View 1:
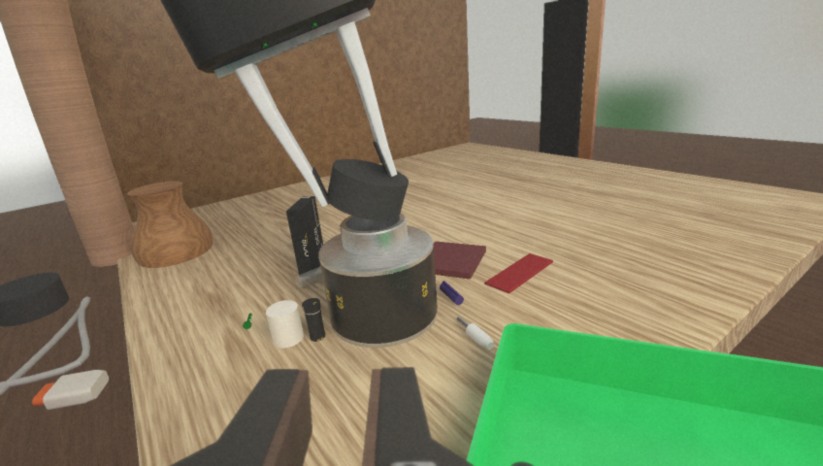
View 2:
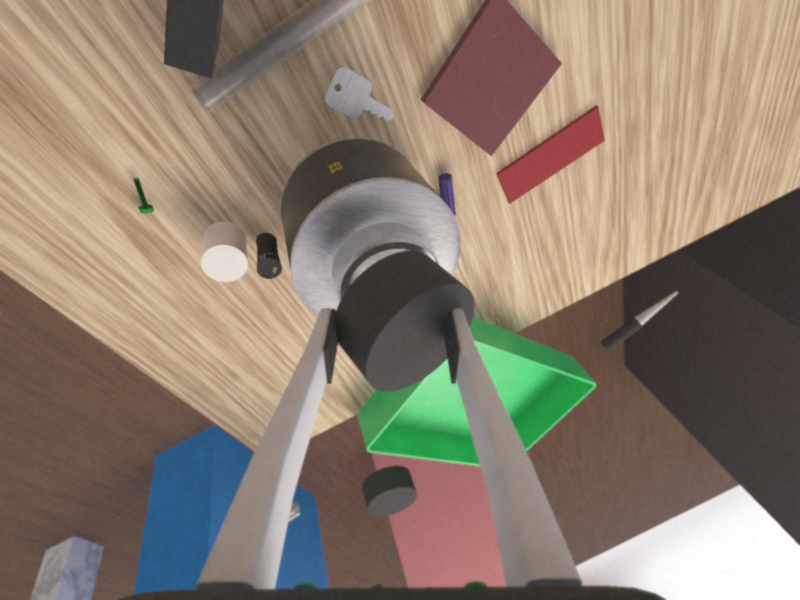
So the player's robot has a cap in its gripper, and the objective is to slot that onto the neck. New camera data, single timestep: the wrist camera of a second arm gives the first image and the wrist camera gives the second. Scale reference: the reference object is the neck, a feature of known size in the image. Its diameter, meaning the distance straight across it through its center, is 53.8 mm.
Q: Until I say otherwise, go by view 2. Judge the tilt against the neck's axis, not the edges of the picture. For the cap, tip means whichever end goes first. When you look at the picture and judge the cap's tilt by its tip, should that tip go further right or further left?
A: The tip should go further right.
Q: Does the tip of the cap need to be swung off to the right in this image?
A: Yes.
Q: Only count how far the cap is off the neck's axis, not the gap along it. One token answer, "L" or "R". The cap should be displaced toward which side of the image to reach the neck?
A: R
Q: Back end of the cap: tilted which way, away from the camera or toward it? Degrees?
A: Away from the camera, 11°
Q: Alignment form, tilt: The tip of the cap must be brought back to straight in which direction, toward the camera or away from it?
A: The tip must be brought back 11° away from the camera.
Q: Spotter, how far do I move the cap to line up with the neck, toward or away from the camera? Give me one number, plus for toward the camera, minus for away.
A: -2.6 mm
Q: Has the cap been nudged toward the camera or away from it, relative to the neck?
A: Toward it
